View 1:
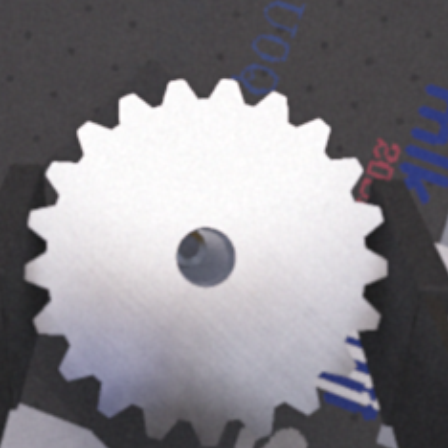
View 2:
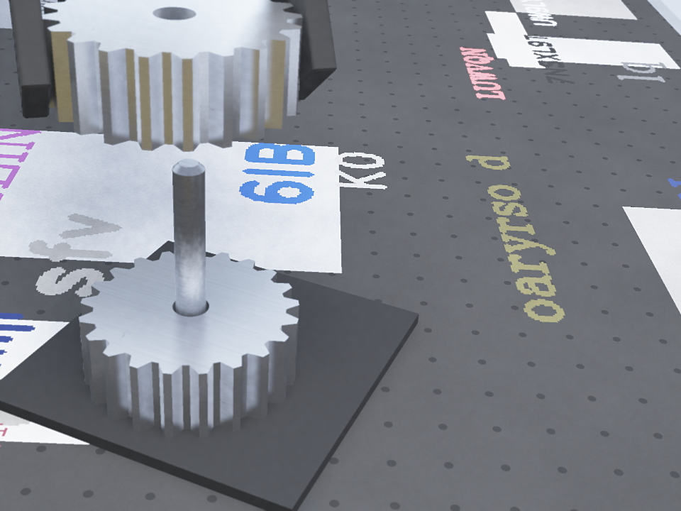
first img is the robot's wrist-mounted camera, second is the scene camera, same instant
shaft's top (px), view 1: (187, 247)
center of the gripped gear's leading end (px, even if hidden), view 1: (201, 256)
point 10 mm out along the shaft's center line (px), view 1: (188, 246)
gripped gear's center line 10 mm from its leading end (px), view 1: (203, 256)
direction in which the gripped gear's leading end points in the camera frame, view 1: [0.00, 0.13, 0.99]
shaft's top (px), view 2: (188, 162)
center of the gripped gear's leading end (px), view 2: (176, 99)
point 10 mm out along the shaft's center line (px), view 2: (187, 121)
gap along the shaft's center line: 14.8 mm
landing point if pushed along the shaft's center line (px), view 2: (177, 160)
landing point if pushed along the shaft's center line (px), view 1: (198, 256)

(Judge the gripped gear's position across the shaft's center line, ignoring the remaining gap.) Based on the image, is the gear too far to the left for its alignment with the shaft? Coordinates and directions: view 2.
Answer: Yes

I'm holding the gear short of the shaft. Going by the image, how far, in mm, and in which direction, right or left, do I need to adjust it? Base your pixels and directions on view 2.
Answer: 2.5 mm, right

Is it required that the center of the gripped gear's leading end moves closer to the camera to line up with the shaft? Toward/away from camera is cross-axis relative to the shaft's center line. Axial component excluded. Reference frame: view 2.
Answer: yes

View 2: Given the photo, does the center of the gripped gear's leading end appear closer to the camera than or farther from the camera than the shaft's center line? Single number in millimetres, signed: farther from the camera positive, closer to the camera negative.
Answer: 1.2

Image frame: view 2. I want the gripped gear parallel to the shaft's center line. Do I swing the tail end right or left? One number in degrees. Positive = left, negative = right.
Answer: 0

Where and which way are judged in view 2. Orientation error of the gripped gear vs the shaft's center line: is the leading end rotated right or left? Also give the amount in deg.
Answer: 0 degrees
